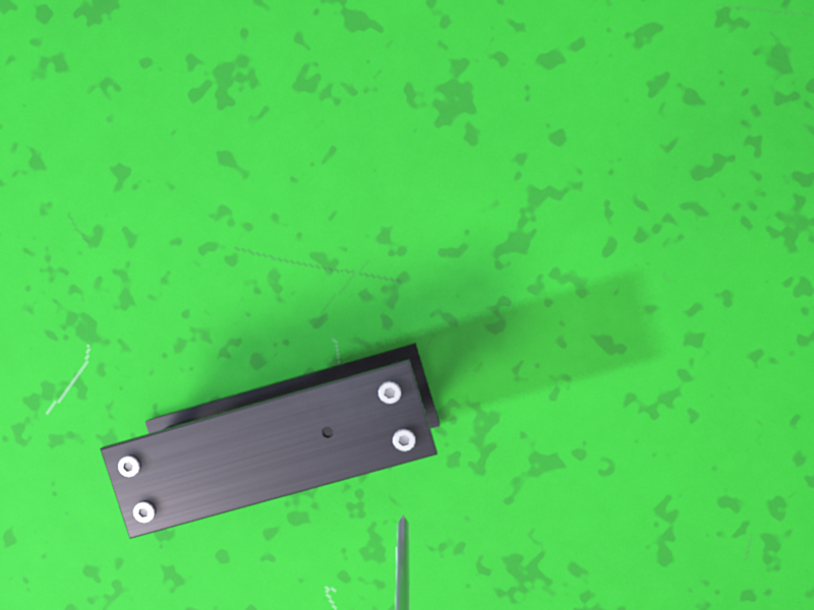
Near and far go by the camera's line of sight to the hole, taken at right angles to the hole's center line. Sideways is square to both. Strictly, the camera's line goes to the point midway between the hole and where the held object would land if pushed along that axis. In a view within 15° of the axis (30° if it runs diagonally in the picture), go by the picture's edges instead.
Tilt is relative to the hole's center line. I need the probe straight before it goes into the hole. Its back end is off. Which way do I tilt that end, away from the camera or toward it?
Toward the camera.
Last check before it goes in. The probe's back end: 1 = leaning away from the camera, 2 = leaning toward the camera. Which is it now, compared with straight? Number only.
1
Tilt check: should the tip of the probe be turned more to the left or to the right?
right
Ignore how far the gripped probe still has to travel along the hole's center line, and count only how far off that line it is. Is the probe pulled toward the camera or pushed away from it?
pushed
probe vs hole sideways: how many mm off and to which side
18.8 mm, right
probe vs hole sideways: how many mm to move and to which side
18.8 mm, left
